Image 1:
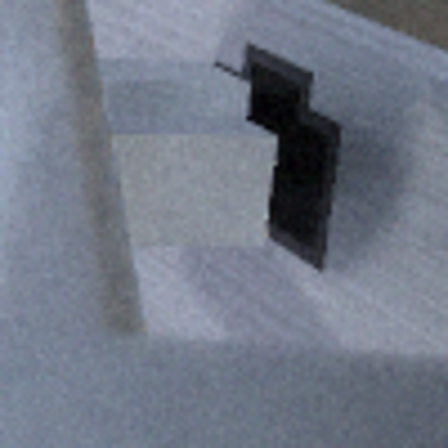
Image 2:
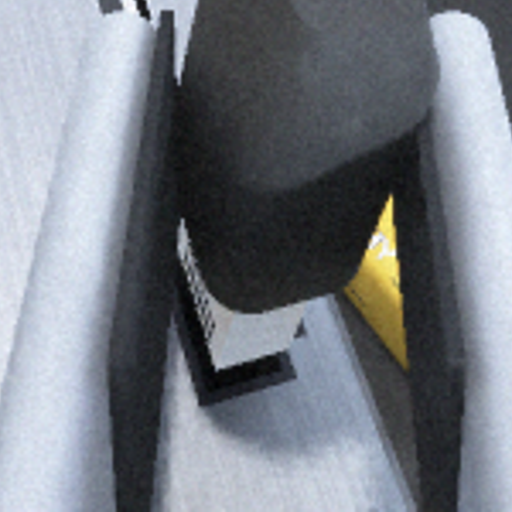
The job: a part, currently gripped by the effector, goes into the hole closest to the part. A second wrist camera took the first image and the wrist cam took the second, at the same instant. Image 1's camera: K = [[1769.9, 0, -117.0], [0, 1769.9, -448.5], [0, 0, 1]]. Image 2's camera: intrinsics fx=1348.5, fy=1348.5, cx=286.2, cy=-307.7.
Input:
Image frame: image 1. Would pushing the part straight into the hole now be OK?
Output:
Yes. It's lined up and straight, so slide it straight in.
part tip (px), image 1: [220, 159]
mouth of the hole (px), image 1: [265, 160]
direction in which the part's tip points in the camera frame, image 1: [0.91, 0.14, 0.38]
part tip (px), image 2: [230, 295]
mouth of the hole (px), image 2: [223, 315]
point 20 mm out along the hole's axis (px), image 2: [261, 194]
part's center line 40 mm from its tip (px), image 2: [320, 13]
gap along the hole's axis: 4 mm
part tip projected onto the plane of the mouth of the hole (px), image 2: [224, 315]
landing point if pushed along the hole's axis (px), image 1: [266, 159]

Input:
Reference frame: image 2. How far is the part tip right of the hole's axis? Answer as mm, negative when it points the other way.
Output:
0
